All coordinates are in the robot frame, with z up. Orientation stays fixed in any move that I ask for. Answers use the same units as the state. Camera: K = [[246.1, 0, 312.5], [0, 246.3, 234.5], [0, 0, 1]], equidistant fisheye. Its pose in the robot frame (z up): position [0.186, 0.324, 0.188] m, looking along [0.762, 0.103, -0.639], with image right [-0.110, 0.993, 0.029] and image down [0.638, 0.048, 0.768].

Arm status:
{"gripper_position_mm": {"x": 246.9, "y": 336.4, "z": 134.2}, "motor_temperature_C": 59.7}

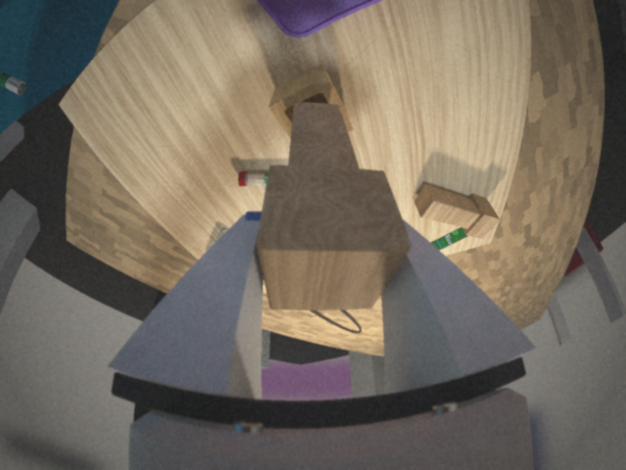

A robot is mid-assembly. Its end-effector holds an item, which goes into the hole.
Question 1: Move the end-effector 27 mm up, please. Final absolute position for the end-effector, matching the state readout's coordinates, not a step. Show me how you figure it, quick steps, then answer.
Now at {"x": 246.9, "y": 336.4, "z": 134.2}
Move by {"x": 0.0, "y": 0.0, "z": 27.0}
x: 246.9 + 0.0 = 246.9
y: 336.4 + 0.0 = 336.4
z: 134.2 + 27.0 = 161.2
=> {"x": 246.9, "y": 336.4, "z": 161.2}

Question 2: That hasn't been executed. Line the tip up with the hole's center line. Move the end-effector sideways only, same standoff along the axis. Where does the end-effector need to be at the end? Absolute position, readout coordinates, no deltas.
{"x": 248.1, "y": 335.0, "z": 134.2}
